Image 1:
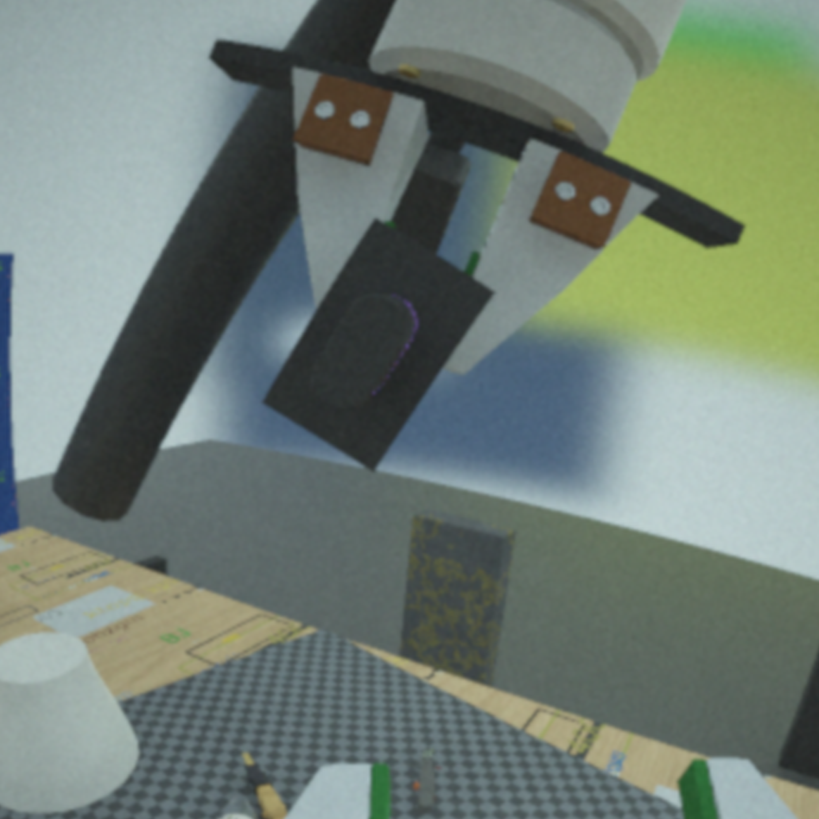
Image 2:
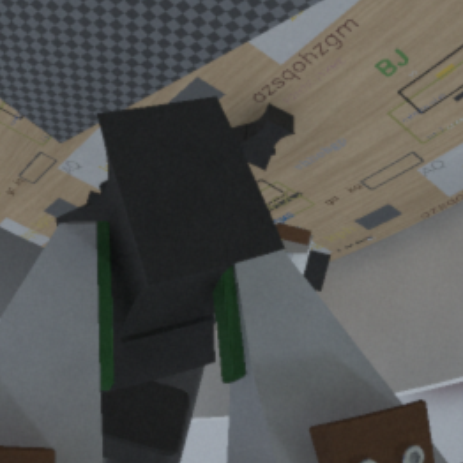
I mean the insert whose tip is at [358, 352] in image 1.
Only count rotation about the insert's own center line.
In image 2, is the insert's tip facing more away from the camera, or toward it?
away
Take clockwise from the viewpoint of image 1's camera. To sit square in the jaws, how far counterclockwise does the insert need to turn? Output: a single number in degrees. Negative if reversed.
13
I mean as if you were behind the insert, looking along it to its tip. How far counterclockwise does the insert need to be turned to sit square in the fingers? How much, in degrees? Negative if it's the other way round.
-13
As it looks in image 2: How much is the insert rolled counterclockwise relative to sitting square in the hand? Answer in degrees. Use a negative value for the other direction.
13
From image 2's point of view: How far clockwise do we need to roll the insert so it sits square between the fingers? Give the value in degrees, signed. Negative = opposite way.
13
